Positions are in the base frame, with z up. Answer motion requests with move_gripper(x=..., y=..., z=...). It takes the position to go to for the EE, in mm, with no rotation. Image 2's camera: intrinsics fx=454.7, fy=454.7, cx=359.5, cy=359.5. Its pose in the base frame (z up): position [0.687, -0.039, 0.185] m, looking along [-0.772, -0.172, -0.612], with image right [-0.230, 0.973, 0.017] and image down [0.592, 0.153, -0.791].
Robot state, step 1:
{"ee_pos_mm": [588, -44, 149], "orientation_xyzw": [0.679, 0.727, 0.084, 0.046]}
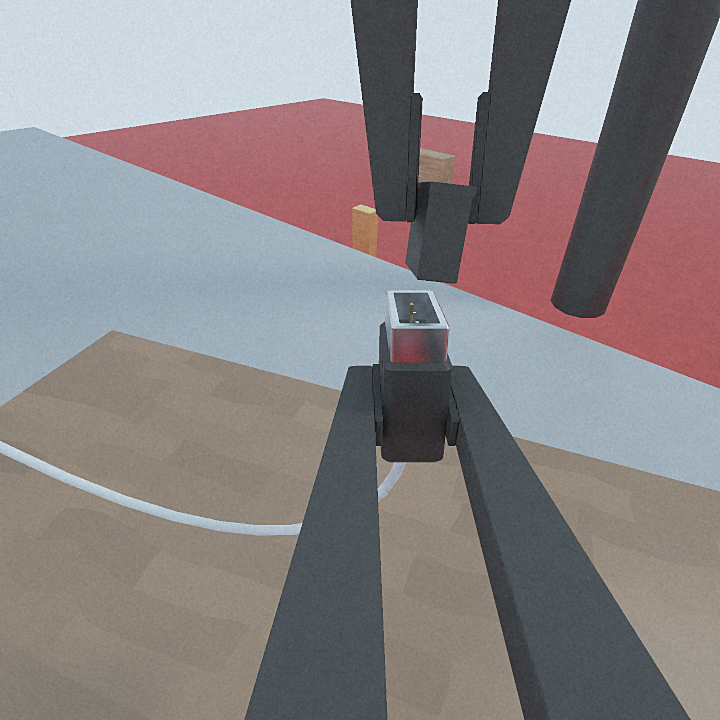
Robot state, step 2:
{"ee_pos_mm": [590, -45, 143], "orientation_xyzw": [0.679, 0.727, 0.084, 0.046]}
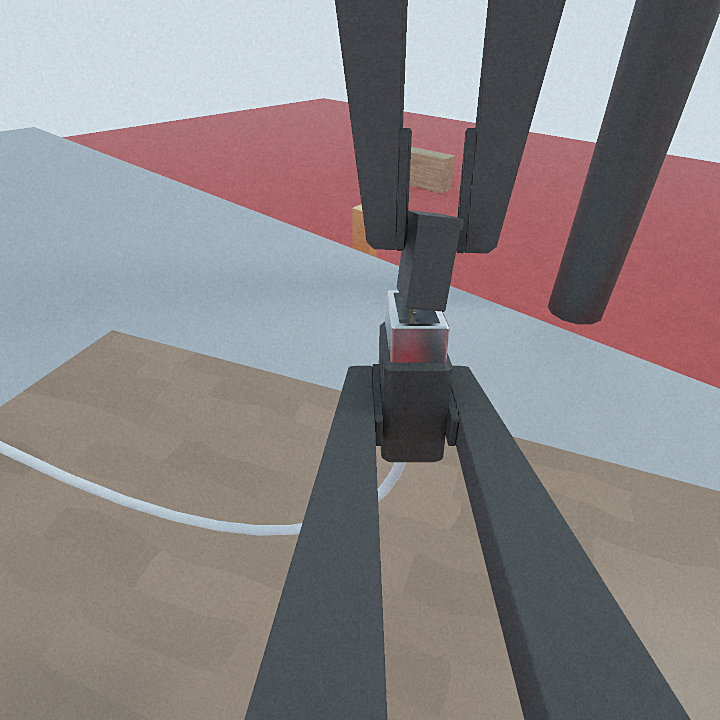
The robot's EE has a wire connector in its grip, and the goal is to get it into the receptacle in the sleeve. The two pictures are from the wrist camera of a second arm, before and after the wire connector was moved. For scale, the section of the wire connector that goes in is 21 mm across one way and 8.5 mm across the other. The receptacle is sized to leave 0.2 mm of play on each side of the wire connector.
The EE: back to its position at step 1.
move_gripper(x=588, y=-44, z=149)
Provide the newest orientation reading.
[0.679, 0.727, 0.084, 0.046]
